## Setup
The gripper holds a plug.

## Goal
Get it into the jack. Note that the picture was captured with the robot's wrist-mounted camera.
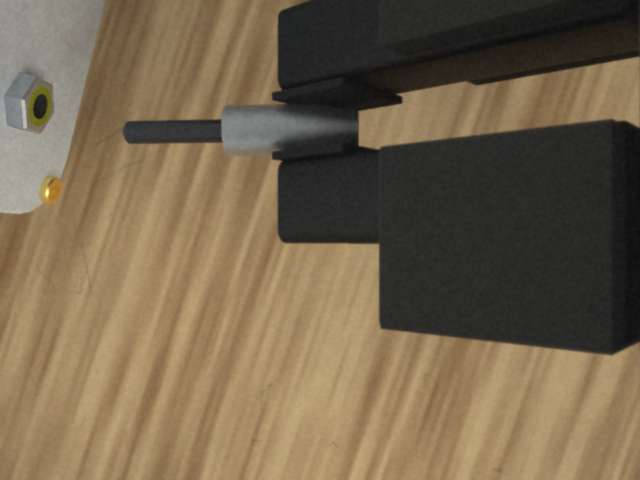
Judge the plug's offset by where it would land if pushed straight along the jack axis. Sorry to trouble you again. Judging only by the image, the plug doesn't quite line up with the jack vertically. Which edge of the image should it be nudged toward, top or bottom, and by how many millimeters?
Top, 0.9 mm
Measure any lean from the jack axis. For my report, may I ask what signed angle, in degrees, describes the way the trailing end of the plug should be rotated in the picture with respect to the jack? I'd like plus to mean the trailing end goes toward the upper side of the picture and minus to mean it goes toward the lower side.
-14.0°
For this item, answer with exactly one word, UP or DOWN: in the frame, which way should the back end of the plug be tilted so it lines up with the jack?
DOWN
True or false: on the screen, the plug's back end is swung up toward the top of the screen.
True
